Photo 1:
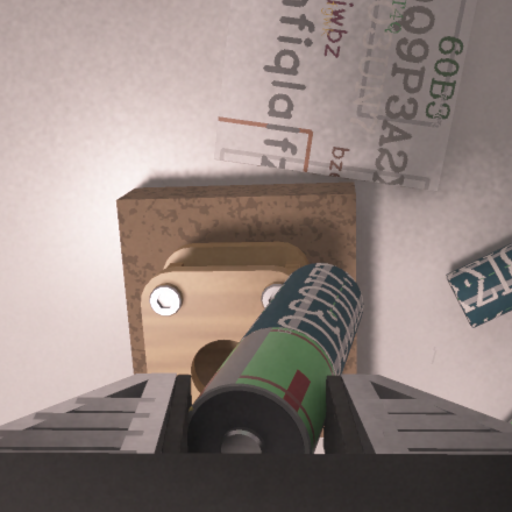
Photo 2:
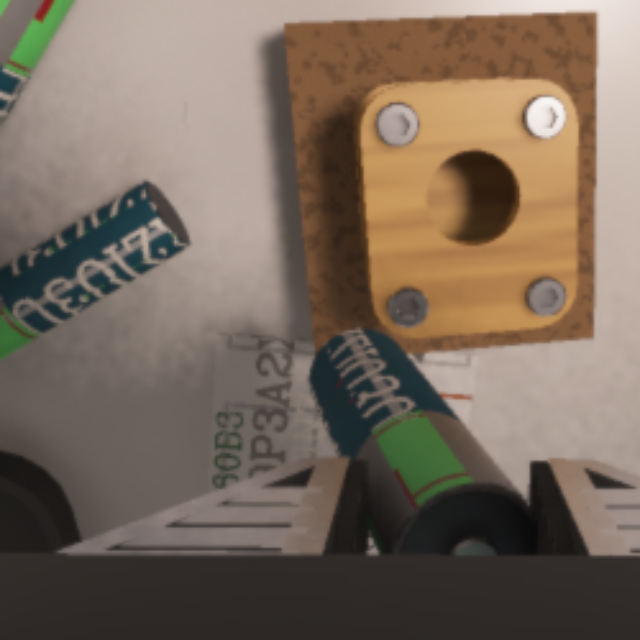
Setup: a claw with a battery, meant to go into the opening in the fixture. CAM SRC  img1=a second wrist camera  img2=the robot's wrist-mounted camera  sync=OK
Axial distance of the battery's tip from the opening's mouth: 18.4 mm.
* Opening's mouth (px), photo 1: (226, 373)
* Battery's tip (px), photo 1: (321, 303)
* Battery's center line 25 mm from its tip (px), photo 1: (291, 358)
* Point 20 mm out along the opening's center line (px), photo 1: (210, 418)
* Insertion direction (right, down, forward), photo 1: [0.10, -0.30, 0.95]
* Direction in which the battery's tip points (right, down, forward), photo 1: [0.25, -0.29, 0.93]
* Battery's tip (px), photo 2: (359, 377)
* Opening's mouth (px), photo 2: (473, 198)
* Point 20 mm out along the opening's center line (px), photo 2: (499, 219)
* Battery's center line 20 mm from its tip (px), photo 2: (392, 430)
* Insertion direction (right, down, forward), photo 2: [-0.14, -0.31, 0.94]
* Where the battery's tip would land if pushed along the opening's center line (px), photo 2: (353, 339)
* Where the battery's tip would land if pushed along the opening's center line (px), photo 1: (323, 273)
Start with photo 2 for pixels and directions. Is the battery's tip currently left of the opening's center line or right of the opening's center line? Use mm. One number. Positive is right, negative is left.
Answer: -19.2
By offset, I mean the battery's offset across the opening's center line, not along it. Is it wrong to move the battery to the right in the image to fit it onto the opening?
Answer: No
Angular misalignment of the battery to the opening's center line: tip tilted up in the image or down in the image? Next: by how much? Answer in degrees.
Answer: 0 deg
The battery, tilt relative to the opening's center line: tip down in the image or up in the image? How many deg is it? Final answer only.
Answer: 0 deg
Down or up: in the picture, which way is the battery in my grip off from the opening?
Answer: down
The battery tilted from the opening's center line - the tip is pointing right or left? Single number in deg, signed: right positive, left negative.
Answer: -8
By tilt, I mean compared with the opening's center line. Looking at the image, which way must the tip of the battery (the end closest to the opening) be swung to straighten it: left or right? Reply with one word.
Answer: right
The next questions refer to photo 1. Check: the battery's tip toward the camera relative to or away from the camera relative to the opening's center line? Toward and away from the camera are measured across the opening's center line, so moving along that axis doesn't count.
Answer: Toward
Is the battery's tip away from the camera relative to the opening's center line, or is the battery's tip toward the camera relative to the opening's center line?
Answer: Toward
